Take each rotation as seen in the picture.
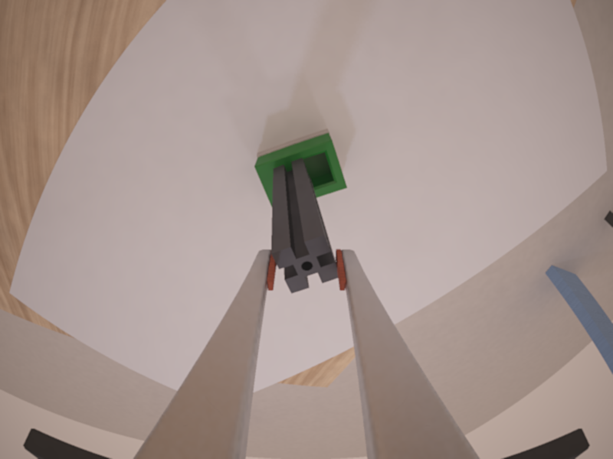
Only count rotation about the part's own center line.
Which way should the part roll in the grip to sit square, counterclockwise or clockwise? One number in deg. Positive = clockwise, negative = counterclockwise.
19.7
